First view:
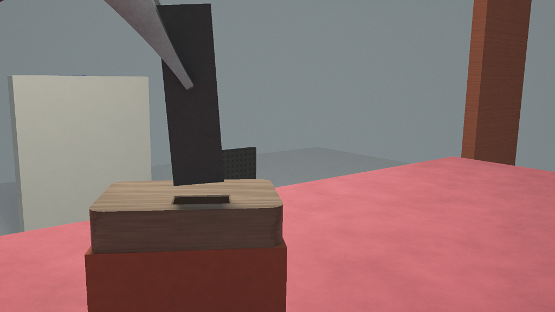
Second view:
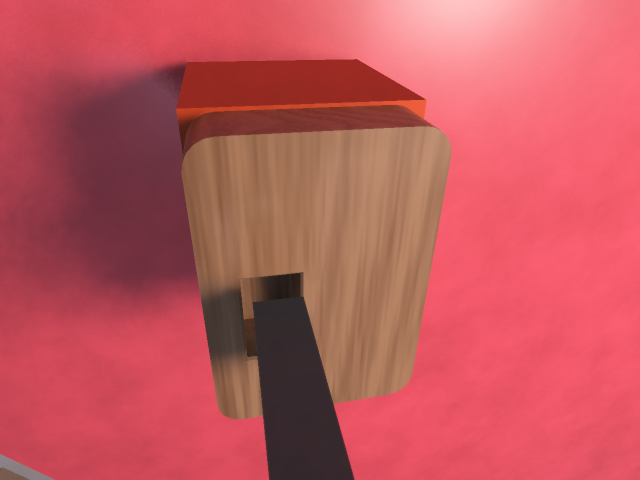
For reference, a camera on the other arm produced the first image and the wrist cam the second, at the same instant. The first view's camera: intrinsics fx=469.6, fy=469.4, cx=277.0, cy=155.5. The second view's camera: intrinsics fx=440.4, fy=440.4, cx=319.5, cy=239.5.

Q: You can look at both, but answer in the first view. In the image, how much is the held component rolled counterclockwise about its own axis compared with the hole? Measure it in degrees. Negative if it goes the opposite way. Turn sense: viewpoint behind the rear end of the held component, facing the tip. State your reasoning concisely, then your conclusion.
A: Across its tip, its midline runs from (174, 182) to (223, 178)
Matched to the hole, that would run from (174, 182) to (223, 178)
So it's rolled about 0°
Answer: 0
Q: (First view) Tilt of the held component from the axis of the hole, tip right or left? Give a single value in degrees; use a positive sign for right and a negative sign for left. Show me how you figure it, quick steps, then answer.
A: Tip at (199, 180)
50 mm back along its center line: (193, 107)
If it were straight, that would be at (198, 107)
The difference has a component of 5.3 px left
At about 1.54 px/mm, that's 5.3 / 1.54 = 3.4 mm
Its rear end leans asin(3.4 / 50) = 4° that way, so its tip points right
Answer: 4
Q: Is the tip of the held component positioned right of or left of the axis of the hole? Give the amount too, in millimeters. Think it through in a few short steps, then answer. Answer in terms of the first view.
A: Tip at (199, 180), hole at (201, 199)
Gap along the axis ≈ 12.7 mm
Pushed straight in, it lands at (199, 199)
Its miss has a component of 2.2 px left
Scale that way ≈ 1.48 px/mm
Offset = 2.2 / 1.48 = 1.5 mm
Answer: left, 1.5 mm
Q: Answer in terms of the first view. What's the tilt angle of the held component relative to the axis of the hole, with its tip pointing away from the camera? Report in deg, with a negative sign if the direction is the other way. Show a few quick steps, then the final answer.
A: If it were straight, the held component would be seen about 77° from end-on
It's seen about 76° from end-on
Its rear end leans 77 - 76 = 1° toward the camera, so its tip points away from the camera
Answer: 1
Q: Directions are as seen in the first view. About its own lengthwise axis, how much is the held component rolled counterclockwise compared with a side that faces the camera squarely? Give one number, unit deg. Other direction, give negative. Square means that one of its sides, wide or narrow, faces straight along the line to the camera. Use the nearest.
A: -2
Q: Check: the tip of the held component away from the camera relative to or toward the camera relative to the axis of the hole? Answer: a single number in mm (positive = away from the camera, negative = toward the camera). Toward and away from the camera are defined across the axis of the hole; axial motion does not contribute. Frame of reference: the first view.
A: 1.2
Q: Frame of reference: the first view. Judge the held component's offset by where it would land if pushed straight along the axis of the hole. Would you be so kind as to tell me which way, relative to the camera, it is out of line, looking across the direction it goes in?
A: Away from the camera
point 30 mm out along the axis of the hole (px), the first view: (201, 156)
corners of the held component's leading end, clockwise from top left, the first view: (175, 179), (223, 176), (224, 181), (173, 186)
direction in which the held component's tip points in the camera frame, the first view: [0.05, 0.98, 0.20]
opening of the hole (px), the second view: (272, 318)
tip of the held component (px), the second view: (280, 338)
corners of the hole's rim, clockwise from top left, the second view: (240, 280), (300, 274), (301, 351), (247, 358)
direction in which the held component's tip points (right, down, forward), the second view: [-0.19, -0.45, 0.87]
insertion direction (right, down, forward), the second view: [-0.21, -0.51, 0.84]
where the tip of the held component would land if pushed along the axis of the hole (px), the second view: (275, 315)
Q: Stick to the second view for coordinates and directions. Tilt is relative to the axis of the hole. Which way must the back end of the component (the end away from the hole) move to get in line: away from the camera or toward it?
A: Away from the camera
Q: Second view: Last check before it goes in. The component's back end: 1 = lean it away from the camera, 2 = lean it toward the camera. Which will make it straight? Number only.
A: 1
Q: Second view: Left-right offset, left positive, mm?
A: -1.3 mm
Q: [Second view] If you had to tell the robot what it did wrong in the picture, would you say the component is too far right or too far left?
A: I'd say it's too far right.
